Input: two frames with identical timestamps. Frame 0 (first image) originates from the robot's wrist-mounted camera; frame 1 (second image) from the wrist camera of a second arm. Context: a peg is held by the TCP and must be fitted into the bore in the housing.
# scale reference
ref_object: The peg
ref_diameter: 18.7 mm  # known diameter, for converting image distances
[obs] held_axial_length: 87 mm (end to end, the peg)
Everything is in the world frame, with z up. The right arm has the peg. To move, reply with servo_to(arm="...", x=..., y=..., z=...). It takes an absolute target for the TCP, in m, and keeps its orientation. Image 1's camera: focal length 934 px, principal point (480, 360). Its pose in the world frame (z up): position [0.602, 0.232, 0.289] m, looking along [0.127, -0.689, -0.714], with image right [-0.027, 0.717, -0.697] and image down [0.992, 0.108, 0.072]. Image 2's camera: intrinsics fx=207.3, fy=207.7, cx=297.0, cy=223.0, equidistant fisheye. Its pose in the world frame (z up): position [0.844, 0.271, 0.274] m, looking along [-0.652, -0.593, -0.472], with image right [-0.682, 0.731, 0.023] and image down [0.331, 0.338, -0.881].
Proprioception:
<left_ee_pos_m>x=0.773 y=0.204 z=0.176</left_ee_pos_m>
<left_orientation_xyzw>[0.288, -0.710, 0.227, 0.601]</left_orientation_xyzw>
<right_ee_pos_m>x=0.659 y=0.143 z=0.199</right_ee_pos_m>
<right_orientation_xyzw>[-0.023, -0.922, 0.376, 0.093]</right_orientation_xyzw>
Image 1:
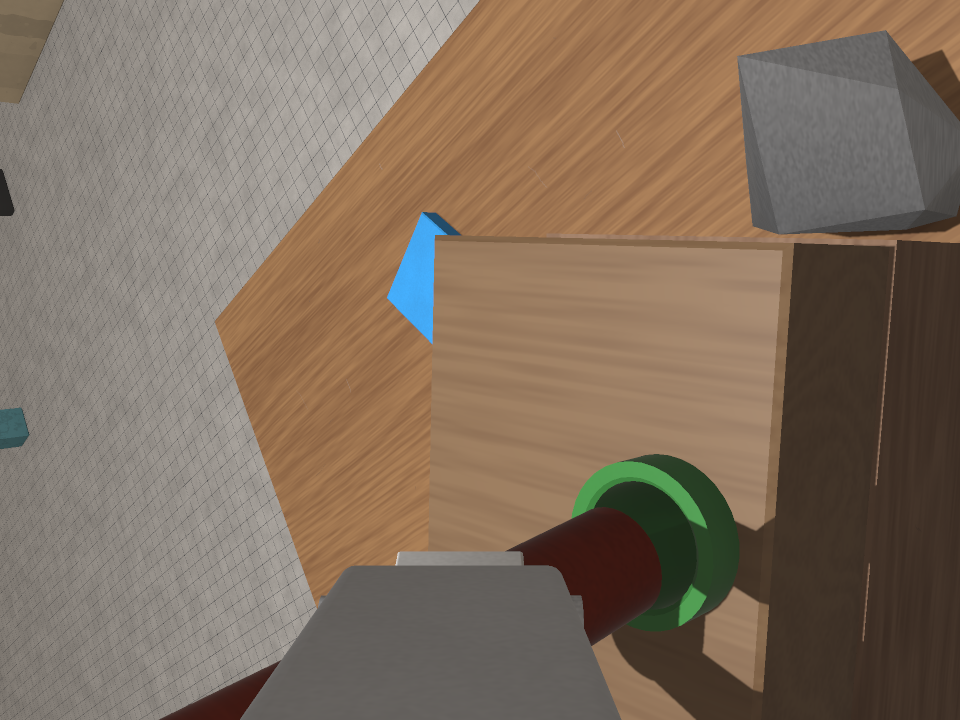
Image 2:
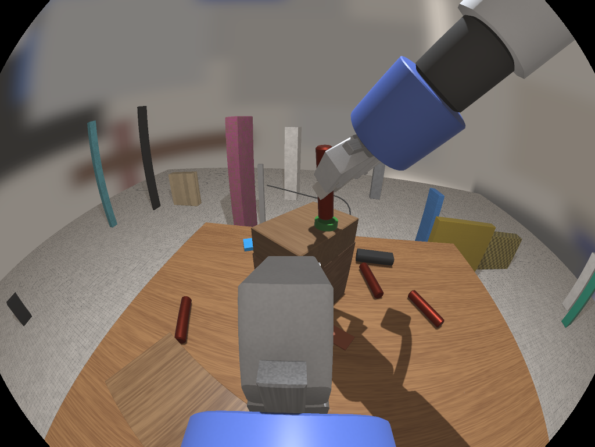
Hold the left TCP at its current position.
servo_to(arm="left", x=0.773, y=0.204, z=0.176)
